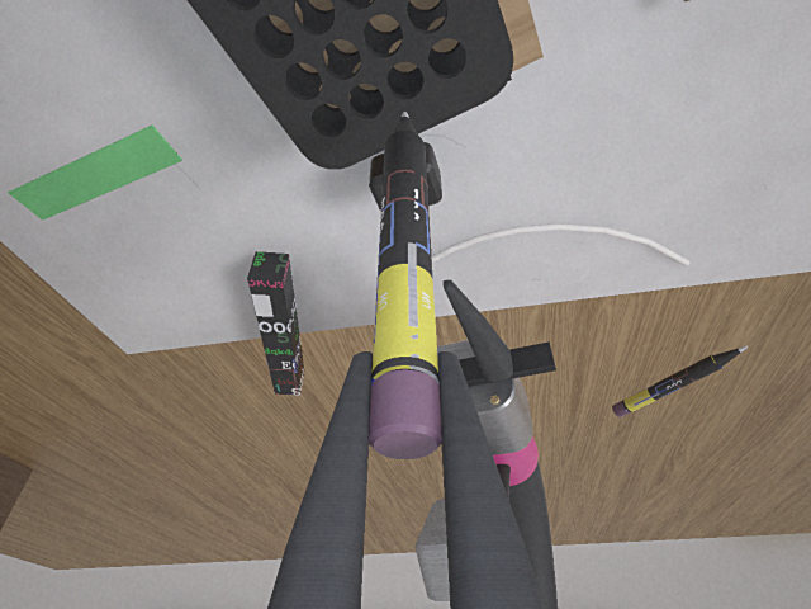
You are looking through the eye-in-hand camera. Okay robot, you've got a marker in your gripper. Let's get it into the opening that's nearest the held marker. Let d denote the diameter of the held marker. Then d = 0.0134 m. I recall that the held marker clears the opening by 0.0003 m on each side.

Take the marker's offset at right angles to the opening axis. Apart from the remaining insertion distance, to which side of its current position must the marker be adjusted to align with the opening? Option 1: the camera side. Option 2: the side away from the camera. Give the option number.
1
